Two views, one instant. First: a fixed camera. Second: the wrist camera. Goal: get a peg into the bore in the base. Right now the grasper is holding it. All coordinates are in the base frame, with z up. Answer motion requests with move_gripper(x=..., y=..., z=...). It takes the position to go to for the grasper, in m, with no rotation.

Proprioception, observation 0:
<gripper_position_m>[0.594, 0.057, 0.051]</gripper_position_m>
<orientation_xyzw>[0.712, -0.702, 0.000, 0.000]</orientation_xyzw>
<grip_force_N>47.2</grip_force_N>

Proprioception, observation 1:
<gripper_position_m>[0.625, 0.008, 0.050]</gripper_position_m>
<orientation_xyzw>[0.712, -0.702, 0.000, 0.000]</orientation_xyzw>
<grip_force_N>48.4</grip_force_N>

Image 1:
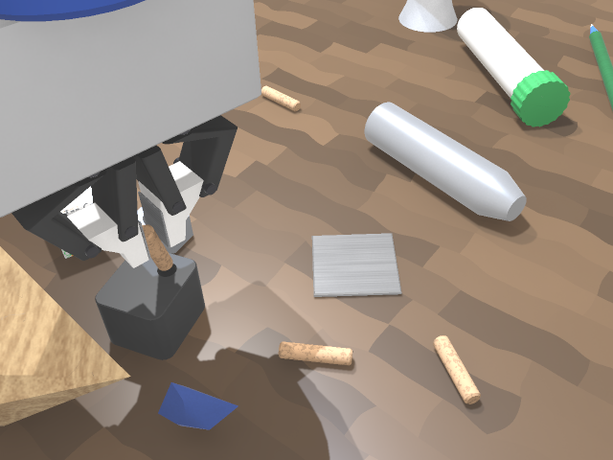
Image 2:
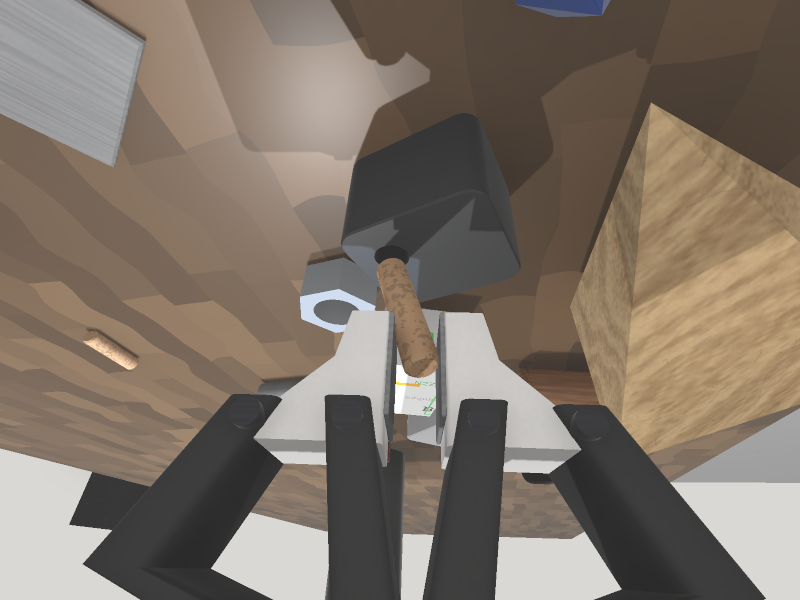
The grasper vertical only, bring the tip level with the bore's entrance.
move_gripper(x=0.625, y=0.008, z=0.047)
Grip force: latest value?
48.4 N
